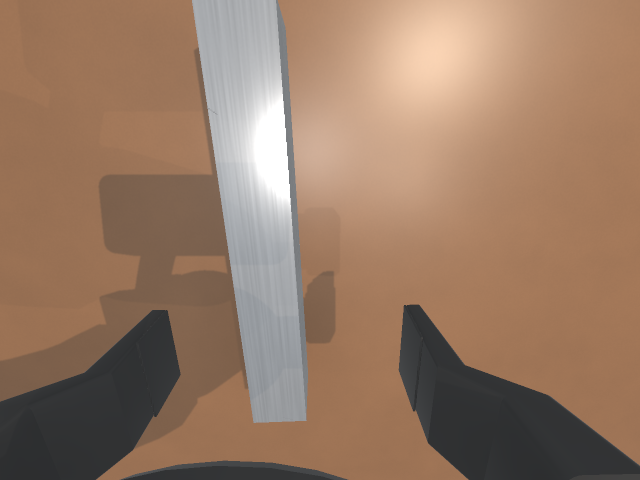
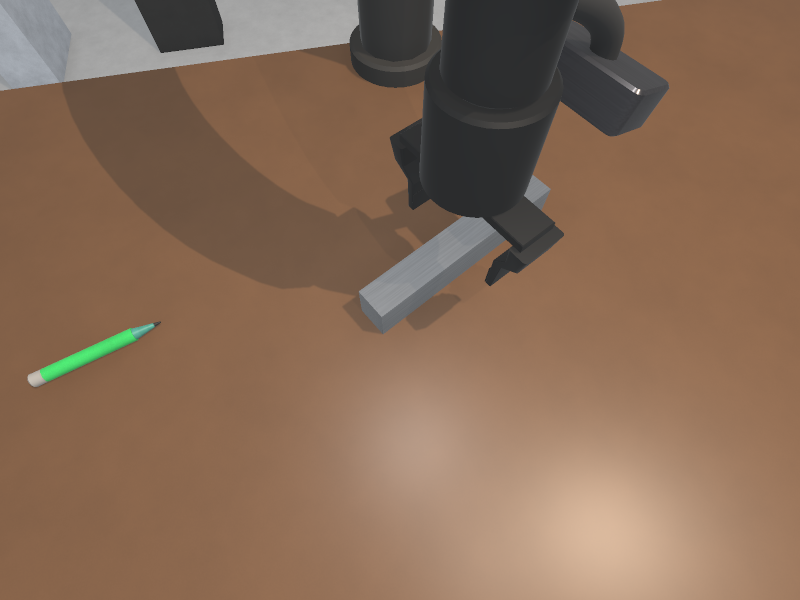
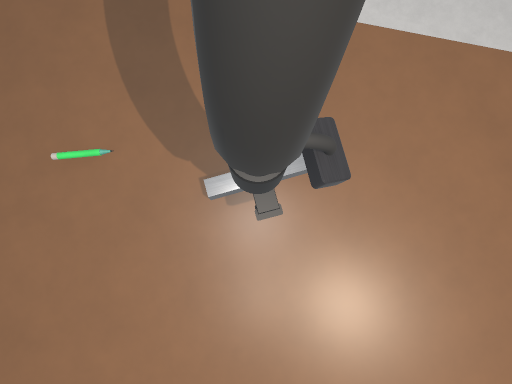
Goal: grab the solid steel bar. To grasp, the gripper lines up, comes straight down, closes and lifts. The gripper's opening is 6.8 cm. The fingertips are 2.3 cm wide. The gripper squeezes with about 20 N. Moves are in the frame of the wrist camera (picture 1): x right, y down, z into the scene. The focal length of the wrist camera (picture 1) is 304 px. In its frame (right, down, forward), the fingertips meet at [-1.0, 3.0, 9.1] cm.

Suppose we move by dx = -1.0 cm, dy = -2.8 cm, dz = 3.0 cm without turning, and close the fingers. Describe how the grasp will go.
It's held firmly, and lifts cleanly.
